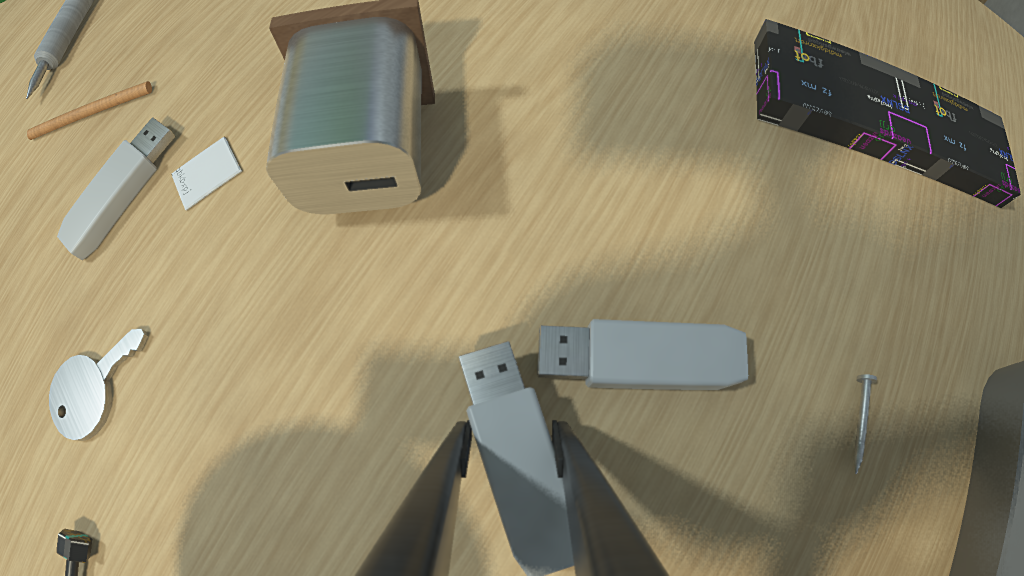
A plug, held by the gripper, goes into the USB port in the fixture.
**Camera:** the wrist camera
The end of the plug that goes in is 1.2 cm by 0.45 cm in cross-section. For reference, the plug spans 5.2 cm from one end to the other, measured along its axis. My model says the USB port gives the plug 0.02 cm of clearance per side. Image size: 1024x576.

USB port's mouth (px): (371, 184)
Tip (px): (484, 350)
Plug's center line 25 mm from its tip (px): (517, 454)
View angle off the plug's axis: 76 degrees
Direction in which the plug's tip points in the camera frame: [-0.31, -0.89, 0.34]
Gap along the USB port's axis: 39.6 mm
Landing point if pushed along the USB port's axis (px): (474, 196)
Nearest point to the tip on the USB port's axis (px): (368, 347)
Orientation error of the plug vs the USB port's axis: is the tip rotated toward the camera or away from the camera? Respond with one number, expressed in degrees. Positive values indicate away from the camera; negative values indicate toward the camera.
4
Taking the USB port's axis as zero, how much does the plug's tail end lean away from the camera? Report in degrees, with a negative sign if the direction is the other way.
-4
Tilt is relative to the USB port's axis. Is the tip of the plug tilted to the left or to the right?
The tip is tilted to the left.
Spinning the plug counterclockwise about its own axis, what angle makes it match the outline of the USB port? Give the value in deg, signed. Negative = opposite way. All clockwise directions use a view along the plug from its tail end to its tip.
0
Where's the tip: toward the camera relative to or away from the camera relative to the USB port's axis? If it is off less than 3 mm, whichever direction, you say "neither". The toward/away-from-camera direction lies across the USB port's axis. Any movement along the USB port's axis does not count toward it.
Away
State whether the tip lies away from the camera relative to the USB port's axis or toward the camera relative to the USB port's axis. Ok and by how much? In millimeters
Away, 7.1 mm
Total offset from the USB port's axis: 26.5 mm
